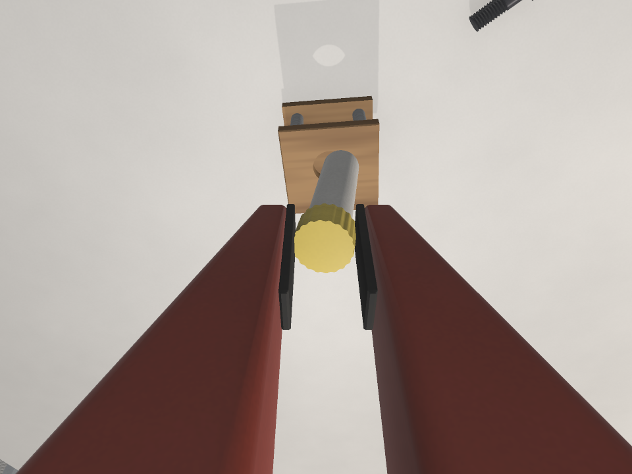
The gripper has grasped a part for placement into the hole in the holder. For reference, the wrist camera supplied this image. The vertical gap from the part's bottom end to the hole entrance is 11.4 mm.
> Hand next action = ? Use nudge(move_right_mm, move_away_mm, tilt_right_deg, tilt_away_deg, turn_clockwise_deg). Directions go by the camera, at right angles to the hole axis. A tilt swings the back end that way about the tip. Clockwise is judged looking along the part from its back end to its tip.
nudge(-3.8, 6.3, 7, 7, 0)
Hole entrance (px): (330, 166)
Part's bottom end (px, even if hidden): (341, 166)
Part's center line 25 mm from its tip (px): (334, 198)
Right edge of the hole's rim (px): (348, 165)
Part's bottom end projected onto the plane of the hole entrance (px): (339, 150)
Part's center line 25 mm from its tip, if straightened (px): (345, 208)
